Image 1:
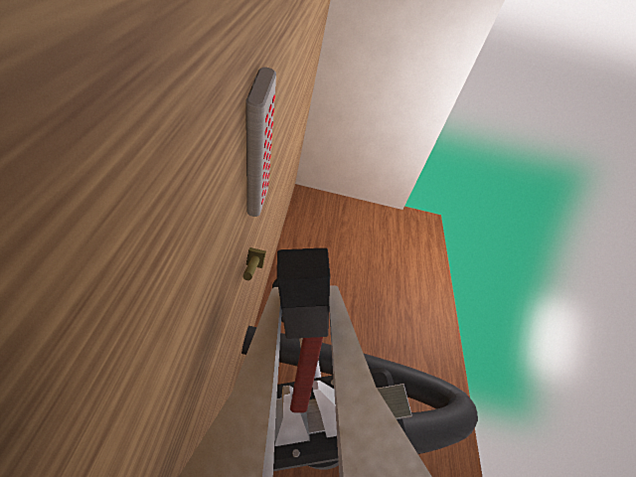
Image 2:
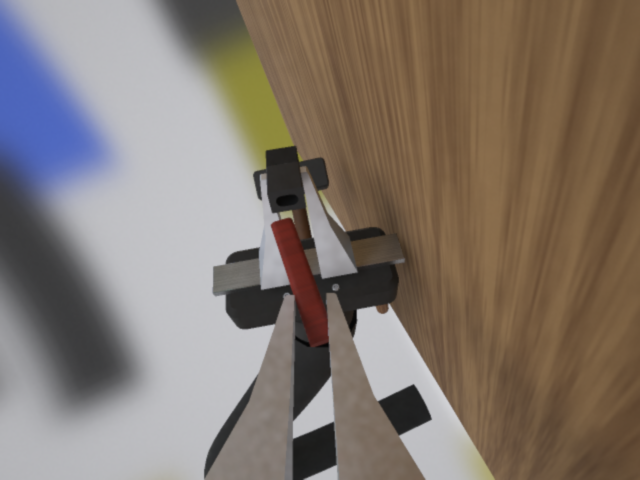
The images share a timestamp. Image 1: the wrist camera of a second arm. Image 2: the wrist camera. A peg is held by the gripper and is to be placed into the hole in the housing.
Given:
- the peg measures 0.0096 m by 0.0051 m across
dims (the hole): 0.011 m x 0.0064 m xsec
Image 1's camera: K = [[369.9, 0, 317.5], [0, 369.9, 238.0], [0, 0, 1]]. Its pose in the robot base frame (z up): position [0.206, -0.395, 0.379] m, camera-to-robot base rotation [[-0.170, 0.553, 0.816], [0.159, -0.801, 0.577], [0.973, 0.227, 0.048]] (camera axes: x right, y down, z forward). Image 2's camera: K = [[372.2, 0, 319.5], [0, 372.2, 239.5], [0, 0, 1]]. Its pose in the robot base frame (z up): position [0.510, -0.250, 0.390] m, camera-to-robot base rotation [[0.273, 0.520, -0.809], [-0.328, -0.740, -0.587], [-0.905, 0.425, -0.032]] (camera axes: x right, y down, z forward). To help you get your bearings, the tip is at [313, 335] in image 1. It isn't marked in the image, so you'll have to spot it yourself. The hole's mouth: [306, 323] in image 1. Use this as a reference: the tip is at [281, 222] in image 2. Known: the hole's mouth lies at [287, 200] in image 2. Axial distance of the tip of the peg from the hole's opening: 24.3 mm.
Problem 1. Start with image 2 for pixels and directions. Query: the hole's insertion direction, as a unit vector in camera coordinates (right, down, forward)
[-0.13, -0.67, 0.73]
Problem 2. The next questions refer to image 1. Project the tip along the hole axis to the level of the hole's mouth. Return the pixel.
[312, 308]
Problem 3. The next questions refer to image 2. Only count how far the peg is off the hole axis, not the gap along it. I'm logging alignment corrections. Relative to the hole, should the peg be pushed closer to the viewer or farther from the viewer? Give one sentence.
It should be pushed farther from the viewer.
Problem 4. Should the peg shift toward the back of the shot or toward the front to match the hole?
Toward the back
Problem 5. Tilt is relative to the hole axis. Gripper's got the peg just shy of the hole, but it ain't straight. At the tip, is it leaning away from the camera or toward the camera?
Toward
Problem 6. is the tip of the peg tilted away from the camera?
no
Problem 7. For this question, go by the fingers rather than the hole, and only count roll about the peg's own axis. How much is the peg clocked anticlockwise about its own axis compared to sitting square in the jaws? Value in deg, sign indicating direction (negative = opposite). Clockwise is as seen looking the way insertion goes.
-2
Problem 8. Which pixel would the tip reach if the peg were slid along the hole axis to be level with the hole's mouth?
[279, 189]
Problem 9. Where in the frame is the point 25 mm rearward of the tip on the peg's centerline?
[299, 274]
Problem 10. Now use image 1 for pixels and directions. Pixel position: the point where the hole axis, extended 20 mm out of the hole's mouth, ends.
[307, 345]
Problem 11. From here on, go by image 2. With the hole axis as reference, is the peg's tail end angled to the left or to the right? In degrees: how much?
12° right
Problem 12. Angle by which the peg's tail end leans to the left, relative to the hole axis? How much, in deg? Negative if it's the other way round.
-12
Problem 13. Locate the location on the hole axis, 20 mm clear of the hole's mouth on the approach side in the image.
[289, 227]
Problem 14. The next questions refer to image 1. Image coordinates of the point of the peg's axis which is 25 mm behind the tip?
[305, 372]
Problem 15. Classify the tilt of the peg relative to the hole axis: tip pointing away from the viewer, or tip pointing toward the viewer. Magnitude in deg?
19° away
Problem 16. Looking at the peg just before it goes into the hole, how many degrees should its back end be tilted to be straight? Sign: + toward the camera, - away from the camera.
-19°
